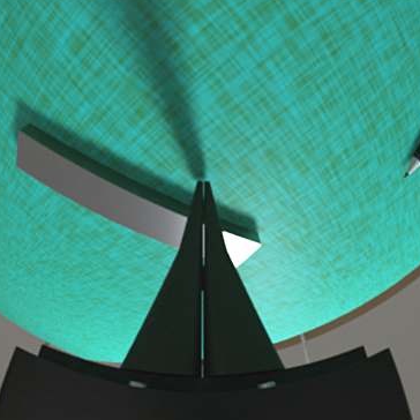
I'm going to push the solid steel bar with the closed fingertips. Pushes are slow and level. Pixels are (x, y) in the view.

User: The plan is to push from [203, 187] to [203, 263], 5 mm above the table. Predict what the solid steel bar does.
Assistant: It slides, and turns clockwise by about 25° (seen from above).
